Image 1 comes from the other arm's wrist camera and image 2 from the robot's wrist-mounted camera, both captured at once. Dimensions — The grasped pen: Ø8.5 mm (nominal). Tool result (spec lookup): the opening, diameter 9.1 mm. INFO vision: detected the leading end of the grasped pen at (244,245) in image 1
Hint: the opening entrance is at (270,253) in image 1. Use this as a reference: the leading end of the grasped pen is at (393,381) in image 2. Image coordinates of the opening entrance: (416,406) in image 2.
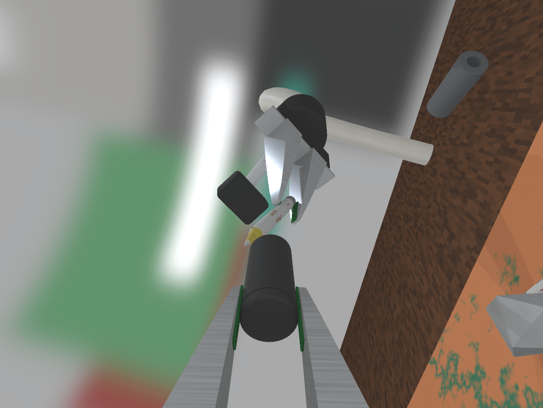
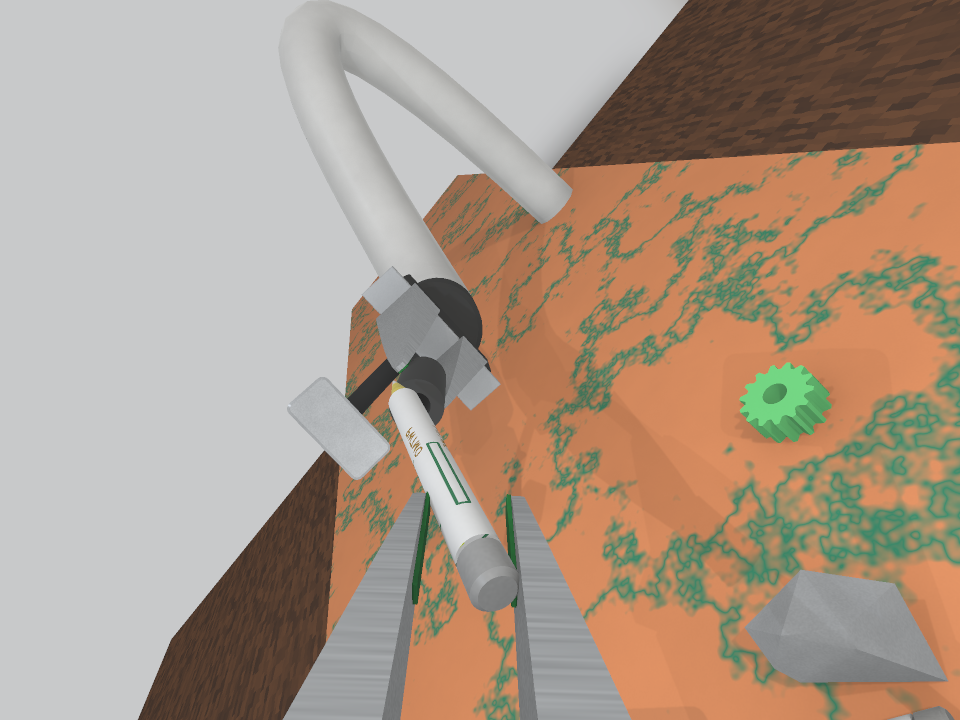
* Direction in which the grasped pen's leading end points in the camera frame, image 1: [-0.29, 0.24, -0.93]
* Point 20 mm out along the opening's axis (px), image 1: (270,232)
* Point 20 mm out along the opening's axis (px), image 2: (412,424)
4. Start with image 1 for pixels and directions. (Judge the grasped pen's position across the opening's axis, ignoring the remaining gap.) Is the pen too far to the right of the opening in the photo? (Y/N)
N
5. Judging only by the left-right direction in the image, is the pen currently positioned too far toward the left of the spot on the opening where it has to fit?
Yes
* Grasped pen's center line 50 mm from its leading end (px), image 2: (433,462)
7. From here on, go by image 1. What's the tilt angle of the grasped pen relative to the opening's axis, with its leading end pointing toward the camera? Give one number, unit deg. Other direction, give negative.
4.8
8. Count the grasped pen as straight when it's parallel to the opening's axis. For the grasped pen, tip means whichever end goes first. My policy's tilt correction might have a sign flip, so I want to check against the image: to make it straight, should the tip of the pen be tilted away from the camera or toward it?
The tip should be tilted away from the camera.
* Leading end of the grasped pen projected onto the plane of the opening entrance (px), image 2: (397,373)
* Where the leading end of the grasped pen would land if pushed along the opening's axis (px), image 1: (242,258)
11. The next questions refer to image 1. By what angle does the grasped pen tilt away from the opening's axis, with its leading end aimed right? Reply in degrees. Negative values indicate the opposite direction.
-17.3
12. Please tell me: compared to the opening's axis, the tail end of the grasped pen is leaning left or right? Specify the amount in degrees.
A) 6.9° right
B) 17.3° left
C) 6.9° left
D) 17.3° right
D
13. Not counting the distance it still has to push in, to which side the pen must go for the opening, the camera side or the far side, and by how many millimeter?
To the camera side, 4.0 mm.
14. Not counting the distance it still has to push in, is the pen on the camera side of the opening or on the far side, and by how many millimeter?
On the far side, 4.0 mm.
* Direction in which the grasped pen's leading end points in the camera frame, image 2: [-0.32, -0.32, 0.89]
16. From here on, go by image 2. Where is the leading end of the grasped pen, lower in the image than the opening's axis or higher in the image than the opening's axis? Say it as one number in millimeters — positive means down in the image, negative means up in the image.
-11.0
